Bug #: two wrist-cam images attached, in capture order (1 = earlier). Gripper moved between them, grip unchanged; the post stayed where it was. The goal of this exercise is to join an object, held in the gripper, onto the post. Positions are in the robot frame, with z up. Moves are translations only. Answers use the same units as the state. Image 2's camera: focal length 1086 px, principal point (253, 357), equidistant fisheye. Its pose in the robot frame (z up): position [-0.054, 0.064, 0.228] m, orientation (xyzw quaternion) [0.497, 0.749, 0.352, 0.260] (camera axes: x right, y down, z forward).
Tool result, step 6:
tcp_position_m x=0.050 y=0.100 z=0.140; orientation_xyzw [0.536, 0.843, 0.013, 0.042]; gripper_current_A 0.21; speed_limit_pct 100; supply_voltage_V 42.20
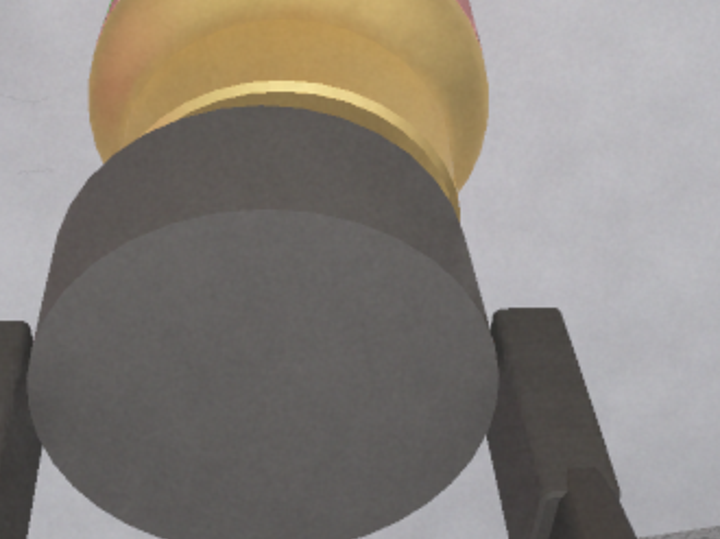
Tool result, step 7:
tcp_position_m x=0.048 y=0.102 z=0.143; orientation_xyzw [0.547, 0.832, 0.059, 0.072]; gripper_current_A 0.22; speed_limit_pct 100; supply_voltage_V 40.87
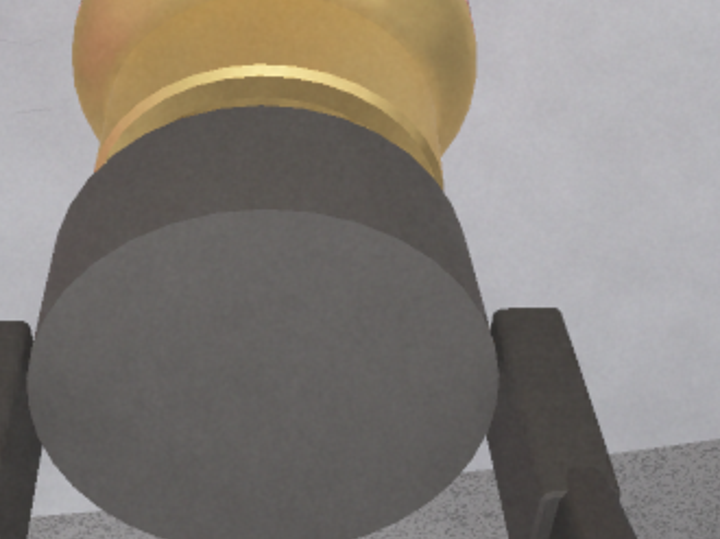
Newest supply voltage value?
40.87 V

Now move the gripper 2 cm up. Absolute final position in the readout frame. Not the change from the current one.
x=0.048 y=0.102 z=0.163
